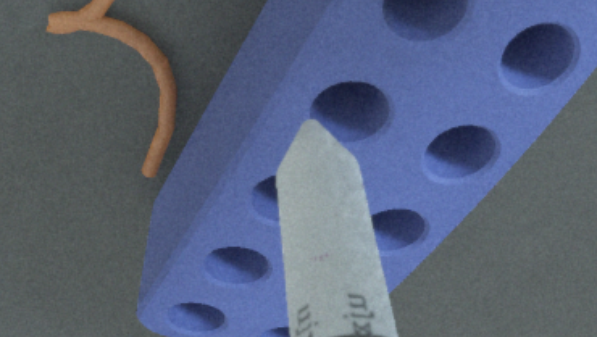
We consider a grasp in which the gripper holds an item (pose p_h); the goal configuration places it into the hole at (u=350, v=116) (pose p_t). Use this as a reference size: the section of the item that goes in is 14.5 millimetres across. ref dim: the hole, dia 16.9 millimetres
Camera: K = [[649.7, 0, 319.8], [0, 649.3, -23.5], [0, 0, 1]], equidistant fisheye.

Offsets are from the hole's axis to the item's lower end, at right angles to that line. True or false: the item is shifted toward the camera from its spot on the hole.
True

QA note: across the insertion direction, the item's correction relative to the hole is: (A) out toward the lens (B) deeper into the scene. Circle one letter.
B

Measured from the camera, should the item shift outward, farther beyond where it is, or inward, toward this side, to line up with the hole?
Outward

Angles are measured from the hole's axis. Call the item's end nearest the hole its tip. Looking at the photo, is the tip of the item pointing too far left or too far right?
It's pointing too far left.

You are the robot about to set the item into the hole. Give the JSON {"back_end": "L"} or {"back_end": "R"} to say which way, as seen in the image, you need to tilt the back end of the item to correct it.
{"back_end": "L"}

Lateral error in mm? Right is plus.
-8.0 mm

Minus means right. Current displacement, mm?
8.0 mm

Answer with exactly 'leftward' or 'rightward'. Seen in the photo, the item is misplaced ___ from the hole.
leftward
